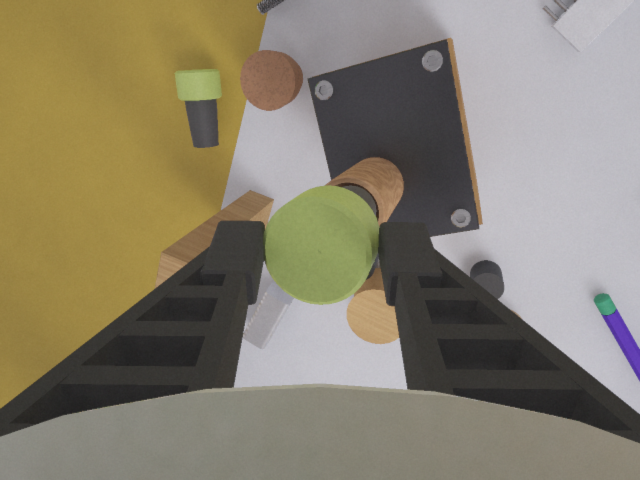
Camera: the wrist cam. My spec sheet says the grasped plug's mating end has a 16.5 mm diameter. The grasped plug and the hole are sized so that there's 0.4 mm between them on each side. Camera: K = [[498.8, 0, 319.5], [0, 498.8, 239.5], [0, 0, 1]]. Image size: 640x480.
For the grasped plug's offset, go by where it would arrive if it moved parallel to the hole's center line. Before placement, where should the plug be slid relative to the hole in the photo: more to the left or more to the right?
It should be slid more to the left.
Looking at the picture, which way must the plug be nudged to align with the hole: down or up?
Down
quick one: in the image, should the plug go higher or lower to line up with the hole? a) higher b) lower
b
